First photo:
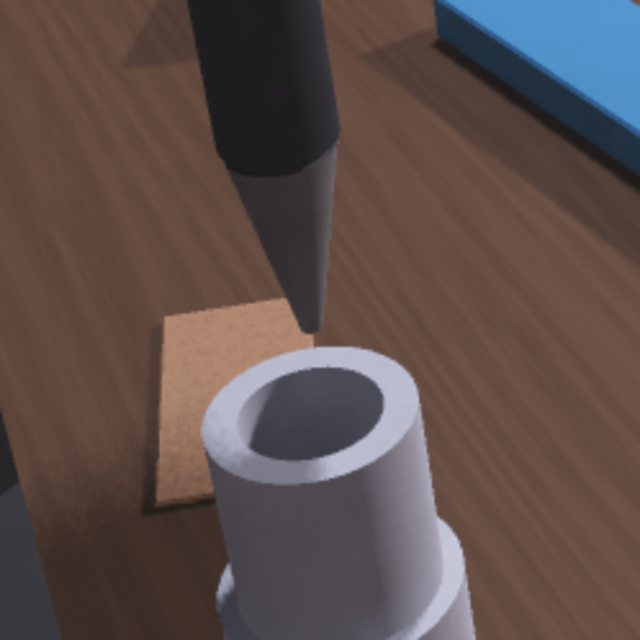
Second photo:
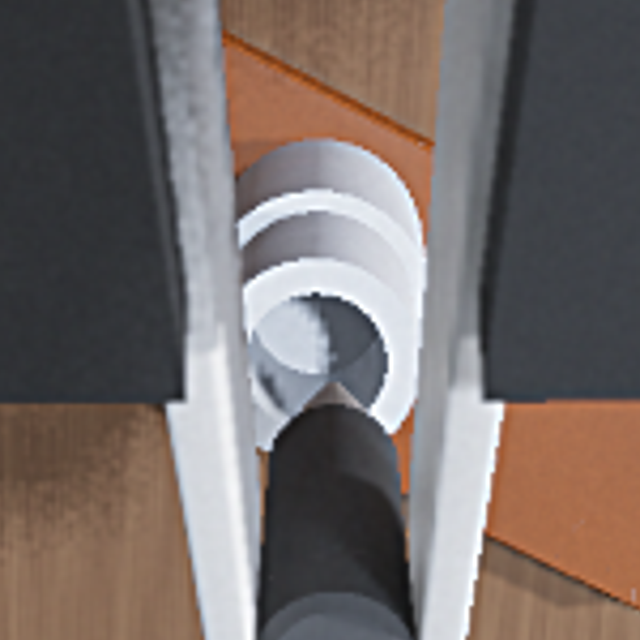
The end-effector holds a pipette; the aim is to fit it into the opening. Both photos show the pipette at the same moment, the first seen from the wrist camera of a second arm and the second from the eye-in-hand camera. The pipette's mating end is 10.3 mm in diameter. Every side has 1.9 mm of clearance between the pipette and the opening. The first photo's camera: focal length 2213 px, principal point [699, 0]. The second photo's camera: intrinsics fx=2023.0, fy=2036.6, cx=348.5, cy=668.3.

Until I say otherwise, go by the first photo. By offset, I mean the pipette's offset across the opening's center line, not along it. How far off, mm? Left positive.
-1.5 mm
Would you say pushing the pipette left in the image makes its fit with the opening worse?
No
